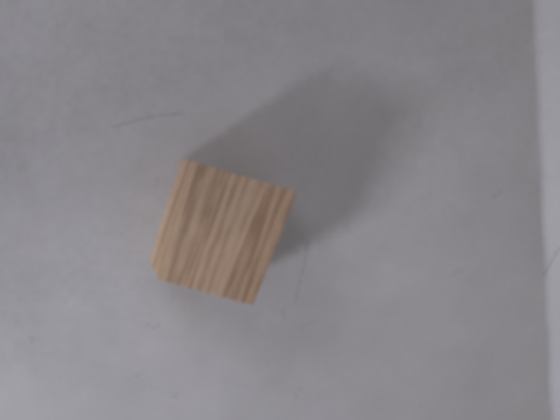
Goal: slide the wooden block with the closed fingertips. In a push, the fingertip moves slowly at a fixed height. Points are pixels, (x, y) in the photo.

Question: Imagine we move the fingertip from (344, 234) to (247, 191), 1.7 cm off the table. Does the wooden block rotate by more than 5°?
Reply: Yes

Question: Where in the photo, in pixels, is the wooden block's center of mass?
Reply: (216, 229)
